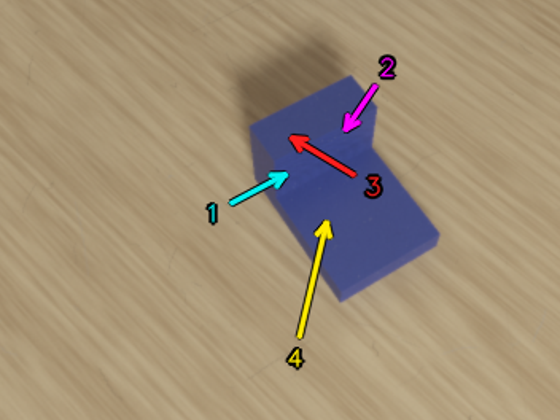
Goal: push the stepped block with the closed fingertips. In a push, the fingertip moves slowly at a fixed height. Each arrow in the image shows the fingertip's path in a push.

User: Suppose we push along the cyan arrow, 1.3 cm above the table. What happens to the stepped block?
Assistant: It slides, and turns clockwise by about 20° (seen from above).
